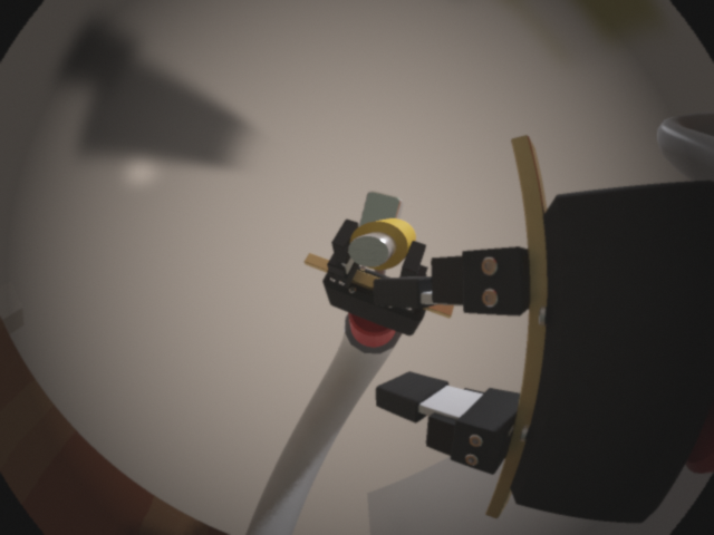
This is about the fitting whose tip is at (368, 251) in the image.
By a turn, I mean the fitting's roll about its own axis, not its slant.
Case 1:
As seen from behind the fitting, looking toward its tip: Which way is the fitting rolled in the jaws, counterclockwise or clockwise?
clockwise
